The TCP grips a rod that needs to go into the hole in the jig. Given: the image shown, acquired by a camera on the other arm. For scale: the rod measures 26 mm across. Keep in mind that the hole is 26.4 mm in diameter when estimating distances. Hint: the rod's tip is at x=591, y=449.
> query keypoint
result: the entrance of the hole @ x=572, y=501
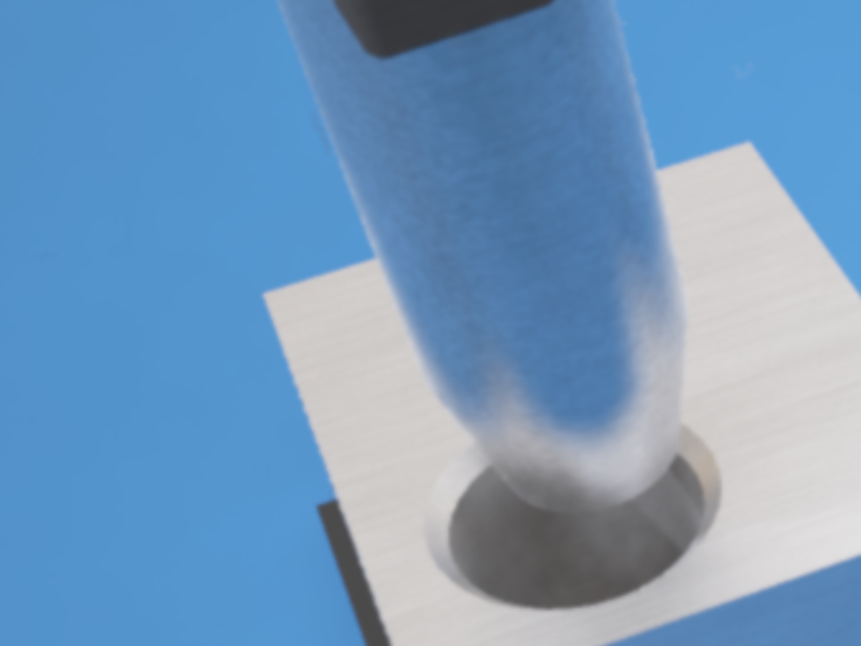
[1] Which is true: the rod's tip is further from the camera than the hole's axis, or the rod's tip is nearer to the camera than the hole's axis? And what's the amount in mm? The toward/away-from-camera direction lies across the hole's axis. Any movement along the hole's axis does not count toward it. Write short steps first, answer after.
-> Tip at x=591, y=449, hole at x=572, y=501
Gap along the axis ≈ 5.4 mm
Pushed straight in, it lands at x=600, y=489
Its miss has a component of 5.7 px further from the camera
Scale that way ≈ 6.59 px/mm
Offset = 5.7 / 6.59 = 0.9 mm
=> further, 0.9 mm

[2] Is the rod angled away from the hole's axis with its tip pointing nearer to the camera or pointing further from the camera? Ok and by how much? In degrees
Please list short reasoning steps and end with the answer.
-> Tip at x=591, y=449
30 mm back along its center line: x=513, y=202
If it were straight, that would be at x=532, y=196
The difference has a component of 1.7 px nearer to the camera
At about 6.41 px/mm, that's 1.7 / 6.41 = 0.3 mm
Its back end leans asin(0.3 / 30) = 1° that way, so its tip points further from the camera
=> further, 1 degree

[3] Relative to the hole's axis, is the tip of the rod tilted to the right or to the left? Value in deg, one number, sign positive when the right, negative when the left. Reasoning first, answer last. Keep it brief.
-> Tip at x=591, y=449
30 mm back along its center line: x=513, y=202
If it were straight, that would be at x=532, y=196
The difference has a component of 20.1 px to the left
At about 11.32 px/mm, that's 20.1 / 11.32 = 1.8 mm
Its back end leans asin(1.8 / 30) = 3° that way, so its tip points to the right
=> +3

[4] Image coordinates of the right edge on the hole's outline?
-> x=699, y=472

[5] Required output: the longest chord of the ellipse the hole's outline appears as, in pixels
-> 262 px

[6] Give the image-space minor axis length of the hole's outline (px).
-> 174 px

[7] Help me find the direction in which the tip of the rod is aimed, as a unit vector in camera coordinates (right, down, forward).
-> [0.15, 0.65, 0.75]

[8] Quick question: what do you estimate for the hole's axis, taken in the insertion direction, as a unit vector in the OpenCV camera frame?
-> [0.10, 0.67, 0.74]

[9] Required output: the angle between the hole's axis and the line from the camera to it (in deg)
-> 48 degrees
